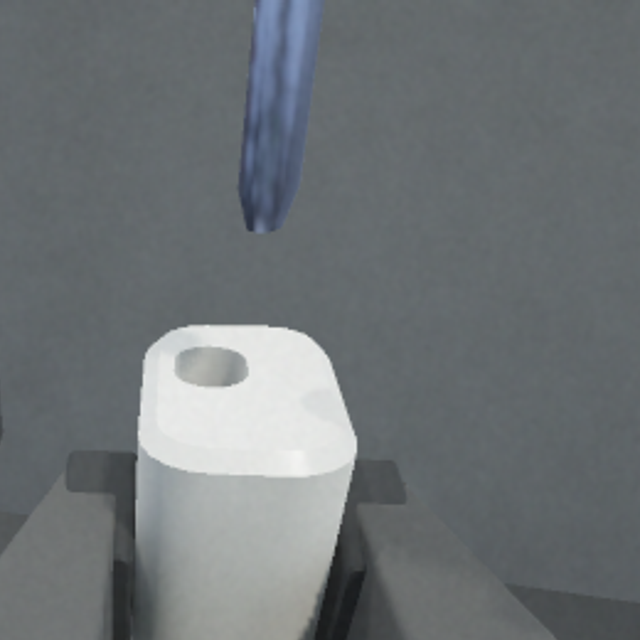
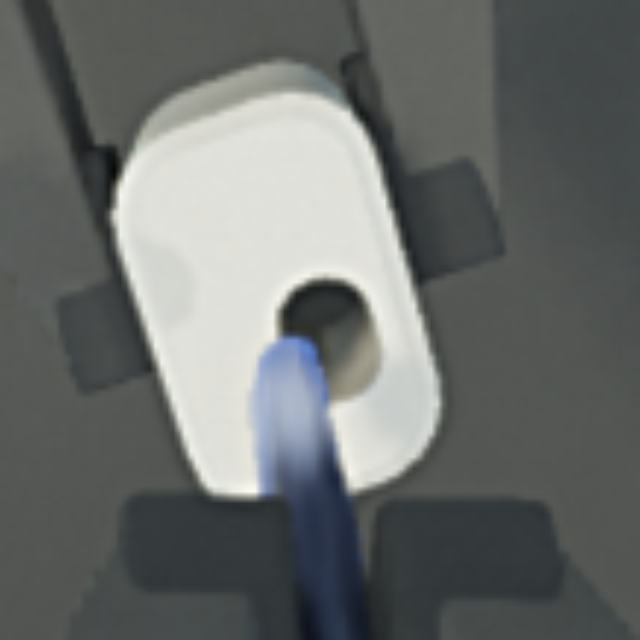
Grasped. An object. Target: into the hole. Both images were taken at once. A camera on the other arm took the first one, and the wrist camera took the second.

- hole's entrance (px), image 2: (329,340)

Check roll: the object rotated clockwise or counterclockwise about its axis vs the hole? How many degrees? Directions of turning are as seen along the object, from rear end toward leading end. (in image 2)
29° clockwise
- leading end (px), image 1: (264,227)
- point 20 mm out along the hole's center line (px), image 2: (340,390)

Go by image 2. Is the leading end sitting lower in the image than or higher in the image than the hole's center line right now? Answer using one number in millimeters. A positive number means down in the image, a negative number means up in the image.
-1
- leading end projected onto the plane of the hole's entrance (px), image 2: (277,331)
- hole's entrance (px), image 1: (210,366)
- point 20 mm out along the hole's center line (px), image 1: (227,189)

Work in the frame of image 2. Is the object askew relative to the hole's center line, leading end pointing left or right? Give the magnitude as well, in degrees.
1° left
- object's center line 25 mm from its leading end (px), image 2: (297,467)
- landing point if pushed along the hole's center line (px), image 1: (246,374)
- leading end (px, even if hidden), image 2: (282,372)
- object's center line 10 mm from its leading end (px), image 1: (276,120)

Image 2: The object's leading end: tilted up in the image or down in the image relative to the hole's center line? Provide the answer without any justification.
up

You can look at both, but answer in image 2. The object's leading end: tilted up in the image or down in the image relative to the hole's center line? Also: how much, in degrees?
3° up

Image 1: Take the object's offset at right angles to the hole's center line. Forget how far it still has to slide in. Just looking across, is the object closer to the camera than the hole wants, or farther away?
closer

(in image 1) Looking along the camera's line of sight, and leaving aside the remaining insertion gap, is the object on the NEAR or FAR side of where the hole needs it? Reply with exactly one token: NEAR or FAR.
NEAR
